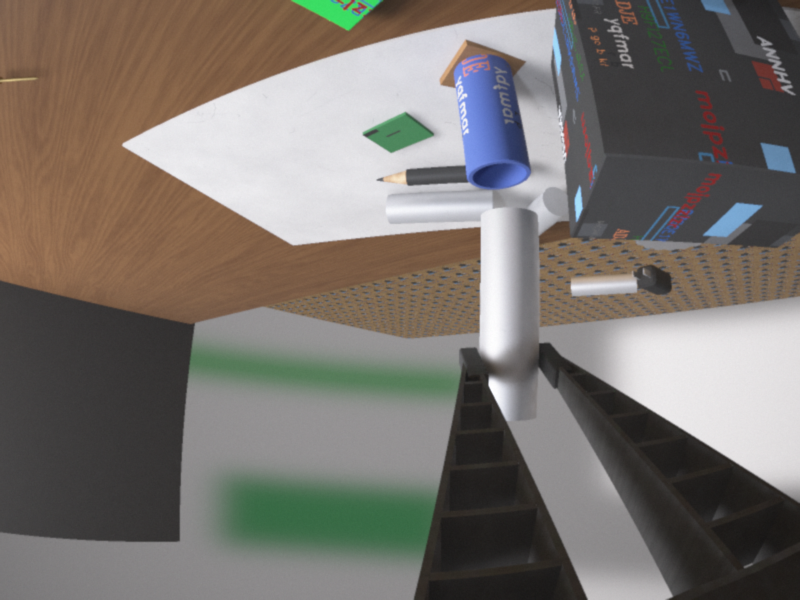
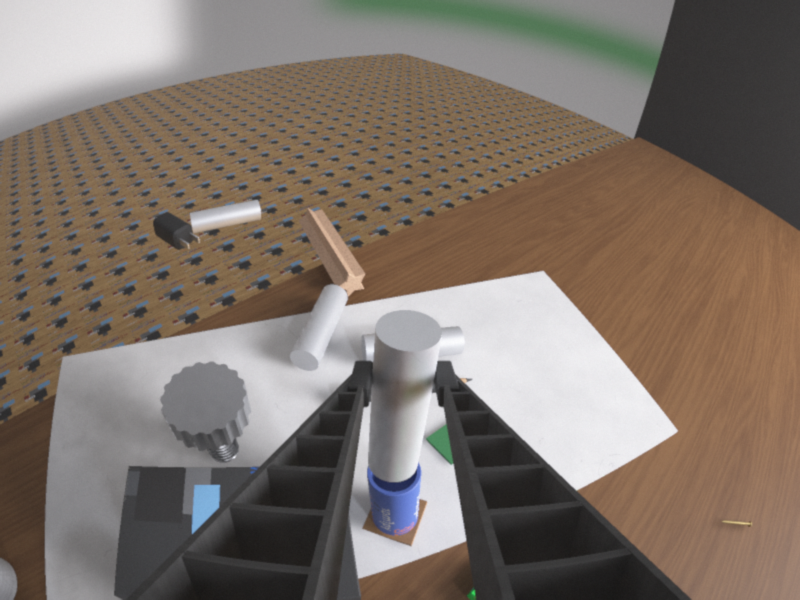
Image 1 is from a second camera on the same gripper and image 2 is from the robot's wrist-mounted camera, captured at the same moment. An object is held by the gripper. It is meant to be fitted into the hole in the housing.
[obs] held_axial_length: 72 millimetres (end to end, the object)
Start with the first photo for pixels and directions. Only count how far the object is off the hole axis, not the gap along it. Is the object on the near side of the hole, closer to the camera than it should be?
Yes
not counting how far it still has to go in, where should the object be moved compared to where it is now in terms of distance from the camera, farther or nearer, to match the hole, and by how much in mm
farther, 5.3 mm
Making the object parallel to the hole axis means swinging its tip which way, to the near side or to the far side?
Far side
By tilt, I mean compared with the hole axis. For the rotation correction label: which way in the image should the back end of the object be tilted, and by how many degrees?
Right, 6°
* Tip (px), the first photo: [509, 216]
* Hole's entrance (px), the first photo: [499, 176]
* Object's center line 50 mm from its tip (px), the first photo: [509, 353]
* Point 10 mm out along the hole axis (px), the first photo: [502, 199]
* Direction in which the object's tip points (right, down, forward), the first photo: [0.04, -0.99, 0.11]
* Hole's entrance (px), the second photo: [394, 471]
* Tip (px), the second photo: [392, 461]
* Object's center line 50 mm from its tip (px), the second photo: [402, 379]
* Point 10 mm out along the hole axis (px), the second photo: [393, 461]
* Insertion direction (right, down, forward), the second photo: [0.00, 0.77, 0.63]
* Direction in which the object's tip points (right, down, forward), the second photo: [-0.08, 0.82, 0.56]
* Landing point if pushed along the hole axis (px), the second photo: [393, 482]
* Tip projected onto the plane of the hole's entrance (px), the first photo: [502, 169]
